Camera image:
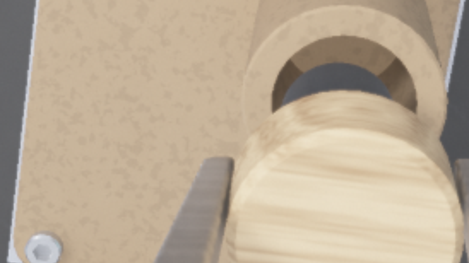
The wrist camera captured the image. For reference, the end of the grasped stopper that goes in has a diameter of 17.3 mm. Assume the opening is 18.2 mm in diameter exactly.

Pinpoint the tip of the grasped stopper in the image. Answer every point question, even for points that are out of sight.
(337, 114)
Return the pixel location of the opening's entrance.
(344, 104)
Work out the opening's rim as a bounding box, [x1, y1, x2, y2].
[271, 35, 417, 171]
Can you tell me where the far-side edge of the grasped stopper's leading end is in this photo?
(338, 166)
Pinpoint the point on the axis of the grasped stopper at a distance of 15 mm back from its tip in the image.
(341, 174)
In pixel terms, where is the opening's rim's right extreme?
(417, 103)
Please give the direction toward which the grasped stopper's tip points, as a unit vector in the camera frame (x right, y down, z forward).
[-0.02, -0.25, 0.97]
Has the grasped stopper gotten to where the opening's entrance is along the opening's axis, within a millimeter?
yes
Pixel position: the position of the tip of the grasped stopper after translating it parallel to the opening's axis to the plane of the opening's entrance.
(337, 113)
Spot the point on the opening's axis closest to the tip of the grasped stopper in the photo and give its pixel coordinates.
(344, 105)
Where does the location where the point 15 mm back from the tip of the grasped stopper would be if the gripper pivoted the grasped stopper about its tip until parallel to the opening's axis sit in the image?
(338, 170)
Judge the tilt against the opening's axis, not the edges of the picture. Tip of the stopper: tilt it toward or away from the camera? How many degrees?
Away, 2°
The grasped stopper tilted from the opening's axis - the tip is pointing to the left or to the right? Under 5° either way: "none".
none
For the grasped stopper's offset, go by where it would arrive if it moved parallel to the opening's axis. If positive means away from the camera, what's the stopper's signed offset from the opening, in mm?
+1 mm
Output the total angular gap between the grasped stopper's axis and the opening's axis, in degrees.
2
